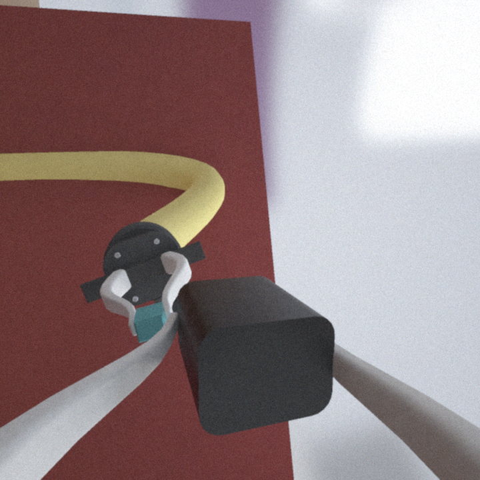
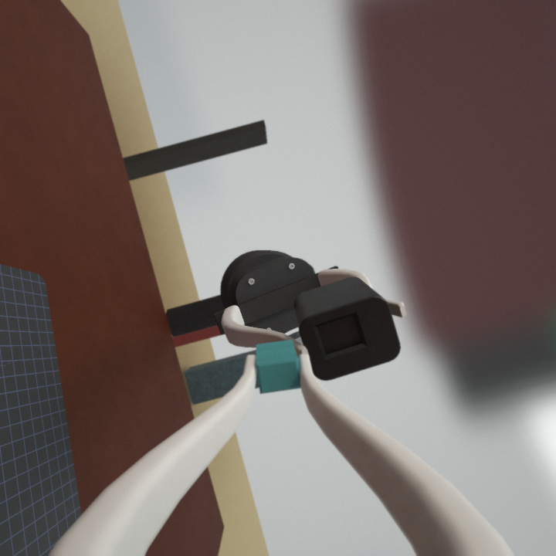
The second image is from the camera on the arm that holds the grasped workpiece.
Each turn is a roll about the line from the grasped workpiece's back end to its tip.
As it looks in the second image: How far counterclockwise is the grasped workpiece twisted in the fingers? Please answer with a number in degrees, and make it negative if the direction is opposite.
7
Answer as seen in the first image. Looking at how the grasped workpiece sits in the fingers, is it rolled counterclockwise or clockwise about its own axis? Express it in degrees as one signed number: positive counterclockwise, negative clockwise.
-7
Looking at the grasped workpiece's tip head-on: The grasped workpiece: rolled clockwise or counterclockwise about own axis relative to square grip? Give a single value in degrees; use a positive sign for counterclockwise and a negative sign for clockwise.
-7
